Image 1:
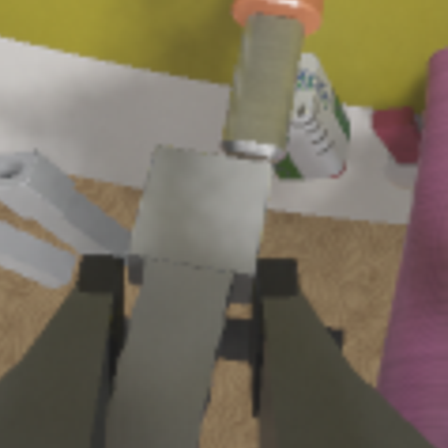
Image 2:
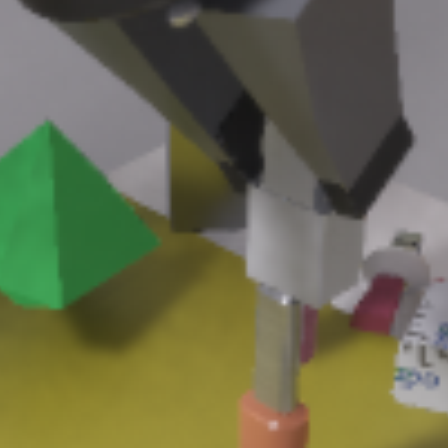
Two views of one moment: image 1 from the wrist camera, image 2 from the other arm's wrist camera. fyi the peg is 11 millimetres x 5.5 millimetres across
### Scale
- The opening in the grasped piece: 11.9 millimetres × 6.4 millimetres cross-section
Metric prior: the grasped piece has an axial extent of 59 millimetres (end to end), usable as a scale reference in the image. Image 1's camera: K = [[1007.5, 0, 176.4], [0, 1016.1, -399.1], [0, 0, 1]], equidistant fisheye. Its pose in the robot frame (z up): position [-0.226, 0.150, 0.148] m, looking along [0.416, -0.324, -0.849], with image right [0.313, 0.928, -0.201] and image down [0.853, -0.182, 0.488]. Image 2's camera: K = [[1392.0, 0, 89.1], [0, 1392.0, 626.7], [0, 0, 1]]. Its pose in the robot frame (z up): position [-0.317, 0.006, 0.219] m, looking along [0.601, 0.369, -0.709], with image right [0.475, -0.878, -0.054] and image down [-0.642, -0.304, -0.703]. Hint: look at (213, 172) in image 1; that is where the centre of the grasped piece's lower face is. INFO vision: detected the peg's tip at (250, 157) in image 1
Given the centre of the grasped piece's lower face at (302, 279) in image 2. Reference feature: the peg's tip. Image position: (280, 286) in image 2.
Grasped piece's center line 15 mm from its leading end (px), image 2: (307, 210)
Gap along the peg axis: 3.9 mm
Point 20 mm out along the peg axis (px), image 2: (285, 195)
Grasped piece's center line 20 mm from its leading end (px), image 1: (189, 281)
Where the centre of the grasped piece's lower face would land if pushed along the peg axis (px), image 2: (301, 296)
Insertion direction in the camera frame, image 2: [0.05, 0.70, 0.71]
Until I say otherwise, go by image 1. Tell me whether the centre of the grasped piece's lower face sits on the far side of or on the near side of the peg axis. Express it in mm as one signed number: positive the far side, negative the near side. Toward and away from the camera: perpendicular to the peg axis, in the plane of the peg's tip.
0.4
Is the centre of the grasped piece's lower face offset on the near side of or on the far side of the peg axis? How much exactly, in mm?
0.4 mm to the far side
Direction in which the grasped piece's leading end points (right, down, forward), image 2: [0.05, 0.70, 0.71]
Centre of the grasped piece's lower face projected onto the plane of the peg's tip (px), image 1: (217, 153)
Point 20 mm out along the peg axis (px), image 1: (229, 265)
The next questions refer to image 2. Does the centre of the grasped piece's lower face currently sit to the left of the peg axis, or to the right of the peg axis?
Right
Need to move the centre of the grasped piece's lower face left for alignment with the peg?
Yes
